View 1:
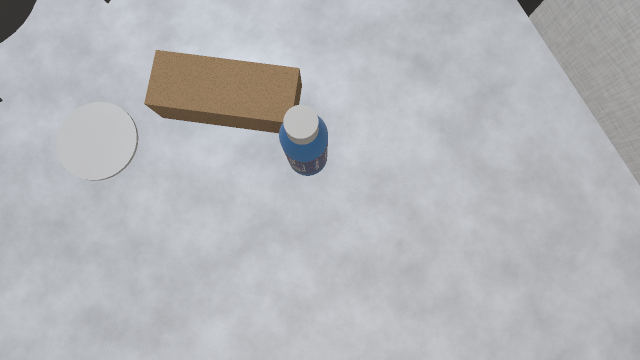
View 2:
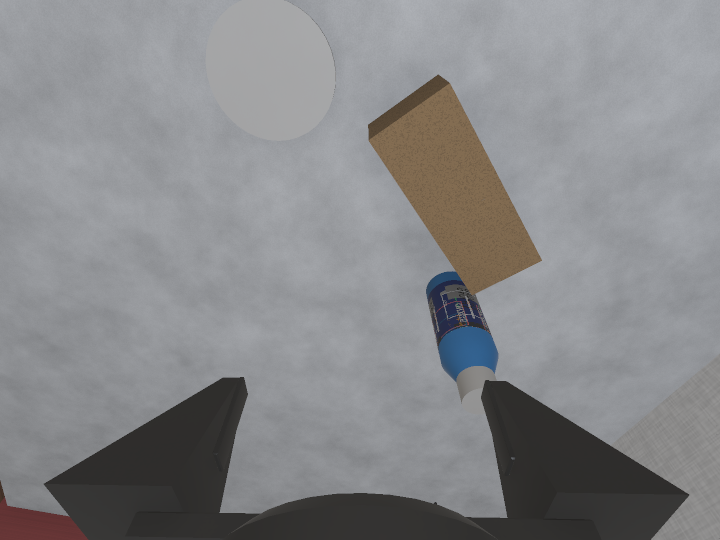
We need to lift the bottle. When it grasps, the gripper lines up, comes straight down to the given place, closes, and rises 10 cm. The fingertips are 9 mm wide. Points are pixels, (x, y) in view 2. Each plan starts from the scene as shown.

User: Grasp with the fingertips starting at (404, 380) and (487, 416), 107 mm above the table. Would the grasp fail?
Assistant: Yes

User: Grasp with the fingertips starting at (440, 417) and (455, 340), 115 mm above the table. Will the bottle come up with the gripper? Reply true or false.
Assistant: false

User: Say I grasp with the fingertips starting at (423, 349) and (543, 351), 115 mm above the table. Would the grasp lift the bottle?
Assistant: No
